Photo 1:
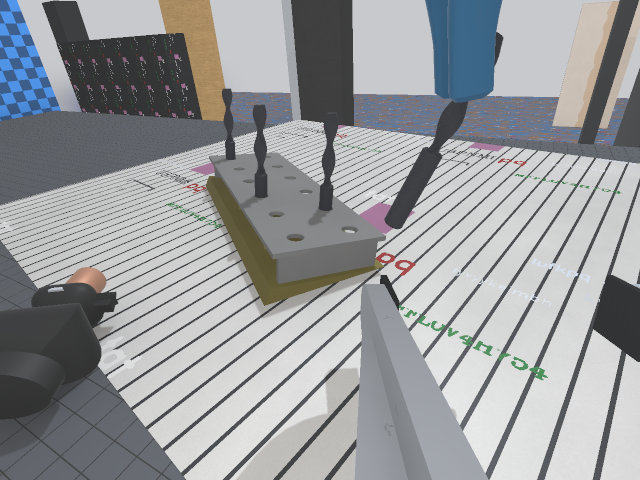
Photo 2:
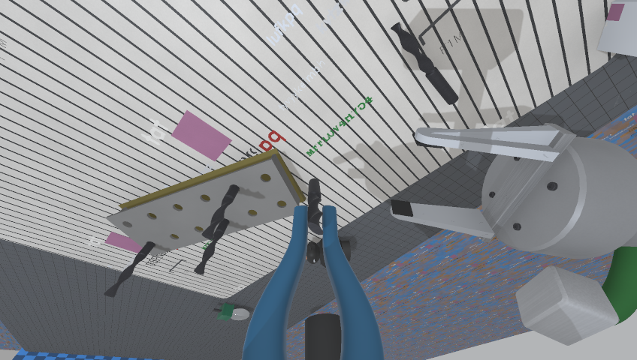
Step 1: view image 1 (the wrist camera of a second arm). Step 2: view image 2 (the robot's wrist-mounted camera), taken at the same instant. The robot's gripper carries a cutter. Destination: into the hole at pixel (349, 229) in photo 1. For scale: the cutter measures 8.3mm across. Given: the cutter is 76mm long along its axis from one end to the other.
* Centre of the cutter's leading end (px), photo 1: (392, 225)
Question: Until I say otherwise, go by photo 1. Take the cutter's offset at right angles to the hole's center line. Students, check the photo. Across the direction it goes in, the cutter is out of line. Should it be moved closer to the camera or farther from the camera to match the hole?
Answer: Farther
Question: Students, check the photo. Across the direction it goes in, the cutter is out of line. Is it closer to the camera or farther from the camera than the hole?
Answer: Closer
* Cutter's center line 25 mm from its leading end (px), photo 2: (314, 192)
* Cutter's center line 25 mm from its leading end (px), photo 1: (421, 172)
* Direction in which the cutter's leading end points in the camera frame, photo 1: [-0.38, 0.82, 0.43]
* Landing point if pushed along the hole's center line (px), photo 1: (384, 270)
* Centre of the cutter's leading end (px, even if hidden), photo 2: (314, 183)
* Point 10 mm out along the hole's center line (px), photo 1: (351, 212)
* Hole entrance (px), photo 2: (265, 178)
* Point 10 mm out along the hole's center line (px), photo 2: (263, 184)
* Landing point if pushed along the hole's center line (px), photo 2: (314, 168)
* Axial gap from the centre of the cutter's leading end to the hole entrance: 23.0 mm
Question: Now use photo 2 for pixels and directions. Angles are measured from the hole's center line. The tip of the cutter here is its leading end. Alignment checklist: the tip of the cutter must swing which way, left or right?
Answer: left
